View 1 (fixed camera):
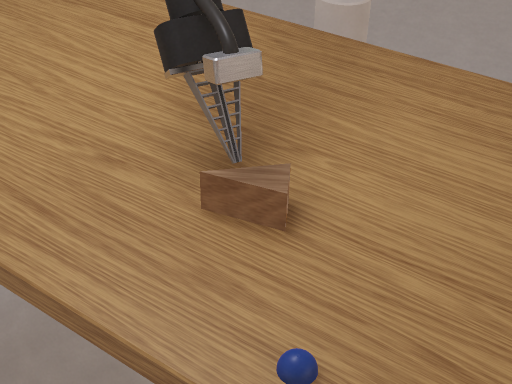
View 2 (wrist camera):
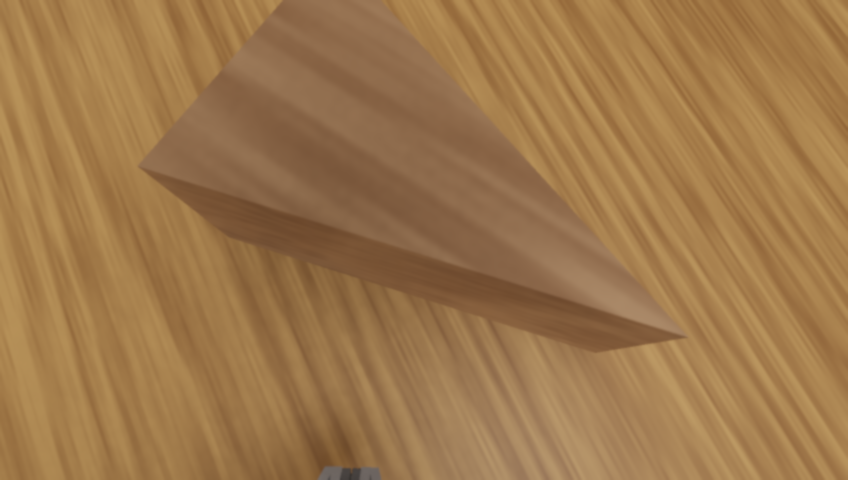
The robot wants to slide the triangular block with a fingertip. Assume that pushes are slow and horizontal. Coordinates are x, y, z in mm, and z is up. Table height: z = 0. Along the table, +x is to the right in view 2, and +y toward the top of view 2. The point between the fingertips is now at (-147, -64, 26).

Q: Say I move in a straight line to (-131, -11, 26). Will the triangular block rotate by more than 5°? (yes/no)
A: yes

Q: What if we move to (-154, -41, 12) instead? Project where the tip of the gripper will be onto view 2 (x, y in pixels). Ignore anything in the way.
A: (330, 342)
